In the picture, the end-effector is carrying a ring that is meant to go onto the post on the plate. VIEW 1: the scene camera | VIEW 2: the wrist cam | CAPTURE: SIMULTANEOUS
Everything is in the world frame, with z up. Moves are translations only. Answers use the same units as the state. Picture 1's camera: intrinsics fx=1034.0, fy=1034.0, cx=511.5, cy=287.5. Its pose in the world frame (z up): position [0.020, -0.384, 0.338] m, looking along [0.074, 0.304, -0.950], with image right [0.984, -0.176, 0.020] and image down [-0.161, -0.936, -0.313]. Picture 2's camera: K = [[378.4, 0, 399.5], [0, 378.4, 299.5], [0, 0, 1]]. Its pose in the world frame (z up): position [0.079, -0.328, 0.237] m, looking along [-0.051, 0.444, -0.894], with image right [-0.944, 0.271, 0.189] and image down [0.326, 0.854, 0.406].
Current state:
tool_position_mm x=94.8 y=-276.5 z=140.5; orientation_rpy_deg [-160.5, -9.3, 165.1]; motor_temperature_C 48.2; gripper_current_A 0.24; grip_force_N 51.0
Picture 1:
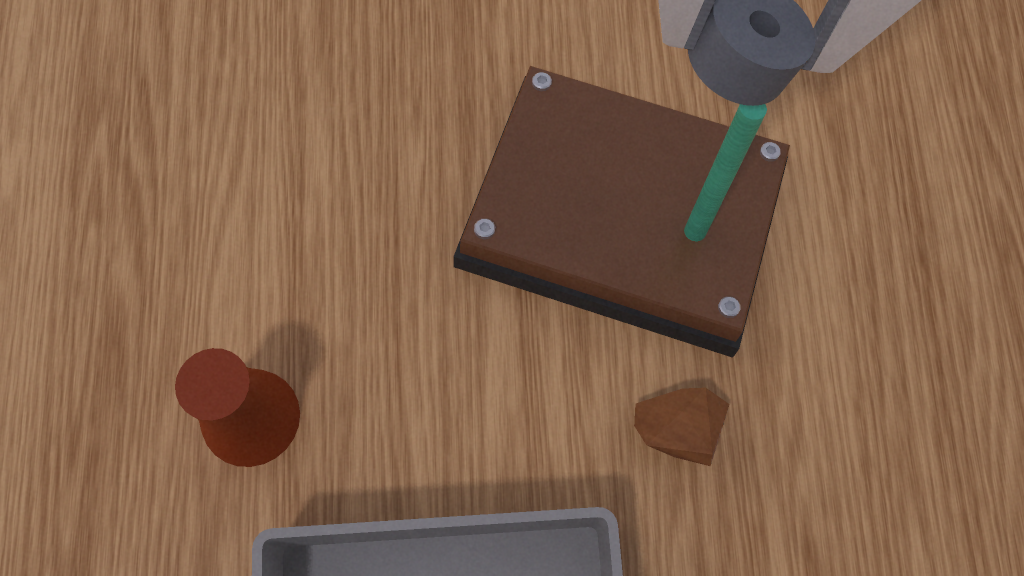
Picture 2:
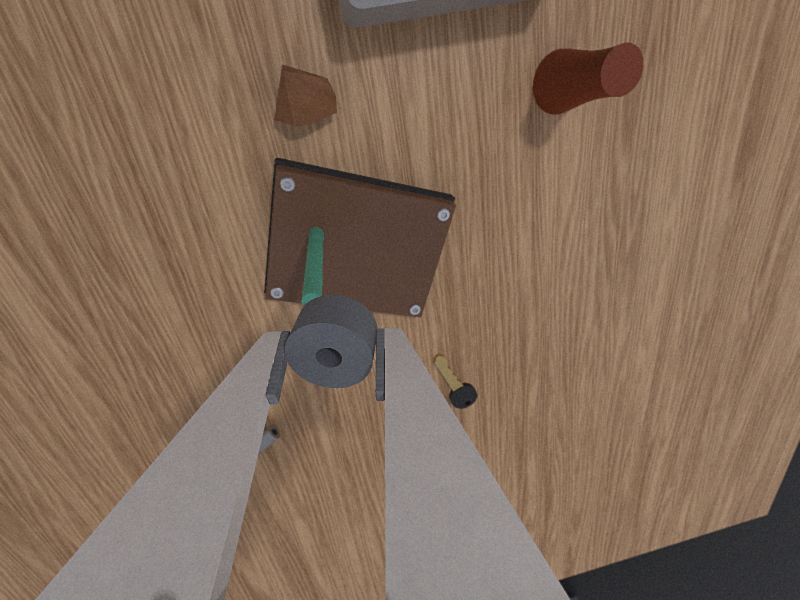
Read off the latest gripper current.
0.24 A
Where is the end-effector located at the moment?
x=94.8 y=-276.5 z=140.5
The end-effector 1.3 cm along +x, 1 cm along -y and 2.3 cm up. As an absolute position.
x=107.8 y=-286.5 z=163.5
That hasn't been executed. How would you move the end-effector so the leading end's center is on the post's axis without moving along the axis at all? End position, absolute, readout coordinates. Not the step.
x=102.7 y=-278.5 z=140.3
